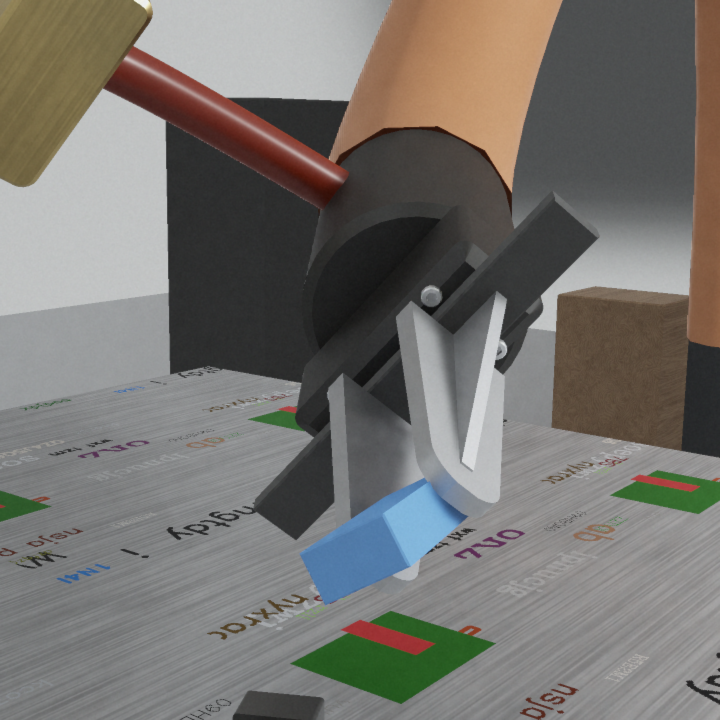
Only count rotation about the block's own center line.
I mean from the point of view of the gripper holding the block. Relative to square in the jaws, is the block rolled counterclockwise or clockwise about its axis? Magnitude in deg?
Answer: 17° counterclockwise
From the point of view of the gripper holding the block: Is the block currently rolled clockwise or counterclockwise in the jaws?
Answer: Counterclockwise
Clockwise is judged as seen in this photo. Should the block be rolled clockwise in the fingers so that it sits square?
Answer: No
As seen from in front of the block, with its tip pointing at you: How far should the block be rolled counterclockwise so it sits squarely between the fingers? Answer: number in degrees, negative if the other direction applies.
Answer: 17
